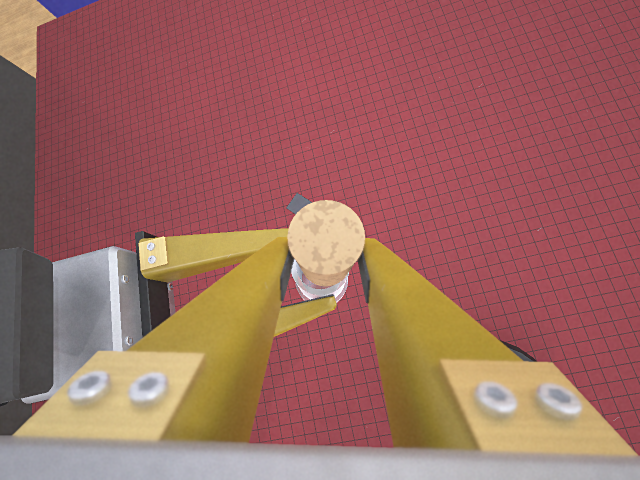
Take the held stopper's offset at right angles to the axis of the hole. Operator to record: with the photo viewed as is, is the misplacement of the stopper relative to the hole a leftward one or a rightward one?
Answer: Rightward

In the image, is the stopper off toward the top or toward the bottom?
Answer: Bottom

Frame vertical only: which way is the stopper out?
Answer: Toward the bottom
